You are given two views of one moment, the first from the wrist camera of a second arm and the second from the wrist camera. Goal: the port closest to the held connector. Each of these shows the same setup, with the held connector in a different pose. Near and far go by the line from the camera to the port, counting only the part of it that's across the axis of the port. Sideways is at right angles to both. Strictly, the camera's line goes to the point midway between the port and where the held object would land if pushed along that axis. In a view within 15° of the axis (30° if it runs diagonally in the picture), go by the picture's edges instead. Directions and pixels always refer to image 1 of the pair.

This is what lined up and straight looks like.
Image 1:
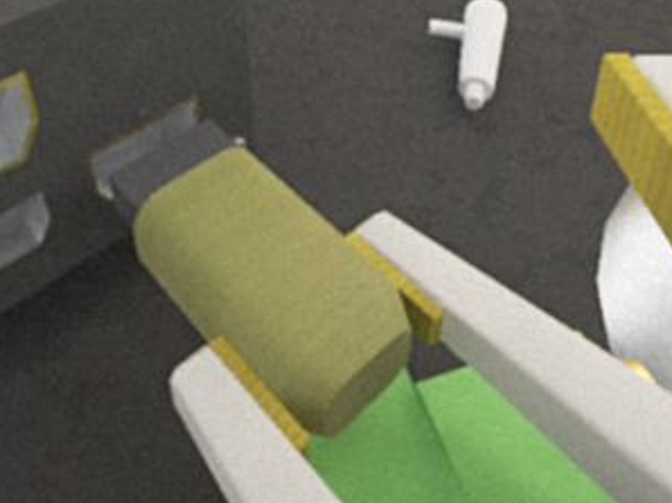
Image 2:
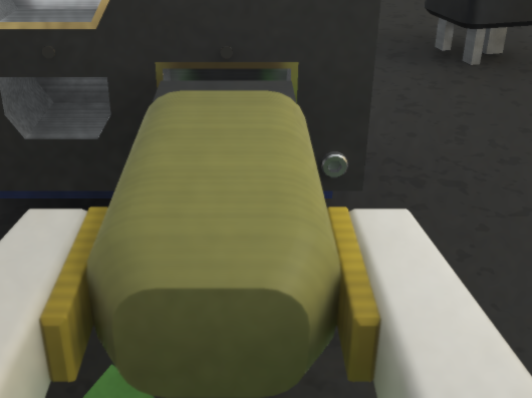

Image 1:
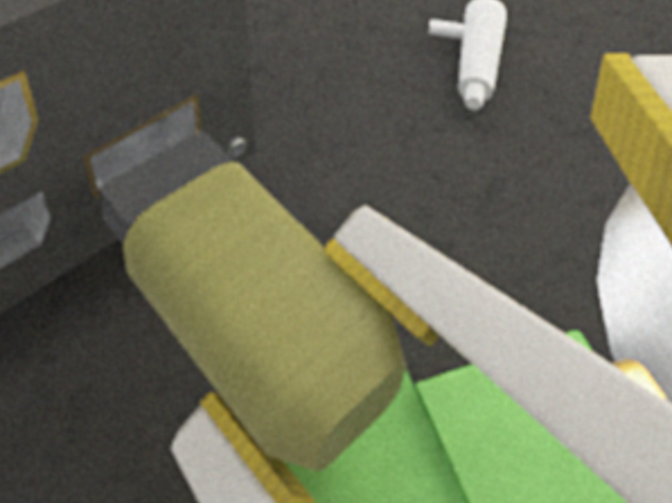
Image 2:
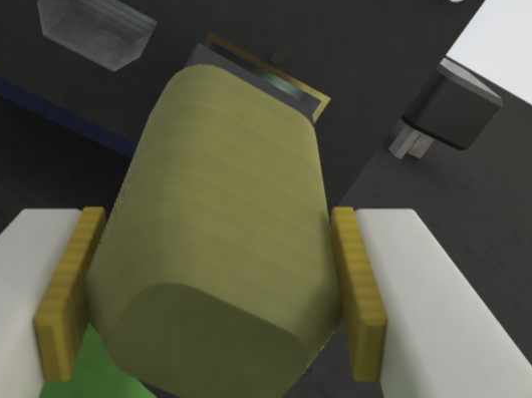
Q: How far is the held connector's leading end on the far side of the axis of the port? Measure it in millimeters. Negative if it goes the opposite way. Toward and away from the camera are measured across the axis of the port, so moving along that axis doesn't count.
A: -2
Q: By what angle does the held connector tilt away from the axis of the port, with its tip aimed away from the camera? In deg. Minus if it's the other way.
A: -4
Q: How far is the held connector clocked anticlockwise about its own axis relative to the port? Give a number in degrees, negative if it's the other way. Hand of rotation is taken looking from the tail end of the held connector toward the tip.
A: -1
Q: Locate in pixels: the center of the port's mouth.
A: (148, 156)
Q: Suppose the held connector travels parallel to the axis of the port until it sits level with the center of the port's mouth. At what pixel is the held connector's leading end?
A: (134, 161)
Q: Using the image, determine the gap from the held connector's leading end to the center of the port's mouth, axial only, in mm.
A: 7 mm
